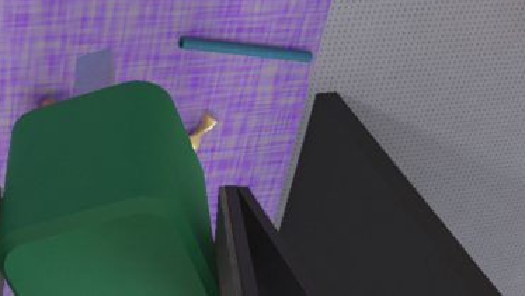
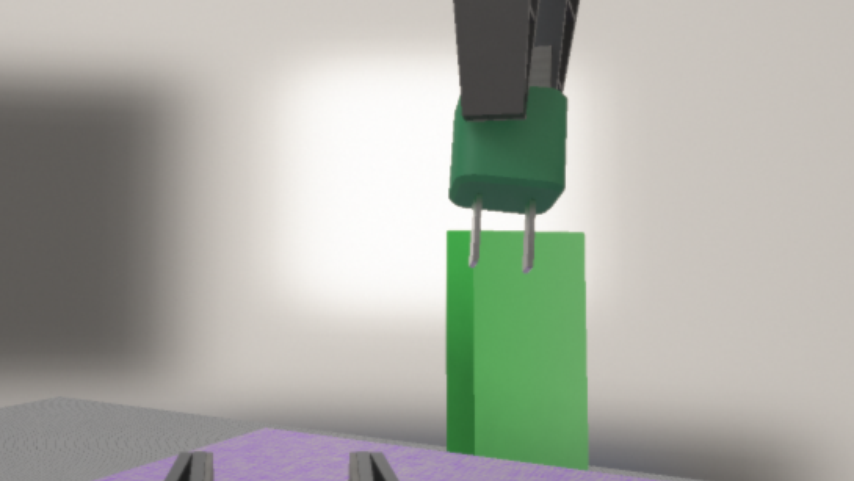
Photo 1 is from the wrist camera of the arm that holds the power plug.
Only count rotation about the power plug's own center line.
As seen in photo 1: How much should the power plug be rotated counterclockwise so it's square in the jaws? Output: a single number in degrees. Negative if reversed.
-21

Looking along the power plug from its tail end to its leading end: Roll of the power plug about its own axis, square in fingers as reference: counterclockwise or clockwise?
counterclockwise

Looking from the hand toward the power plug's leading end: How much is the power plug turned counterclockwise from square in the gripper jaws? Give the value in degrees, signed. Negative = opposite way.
21

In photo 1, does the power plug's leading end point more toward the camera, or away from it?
away

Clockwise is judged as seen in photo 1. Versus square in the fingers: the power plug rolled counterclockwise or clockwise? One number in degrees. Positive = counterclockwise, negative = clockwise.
21
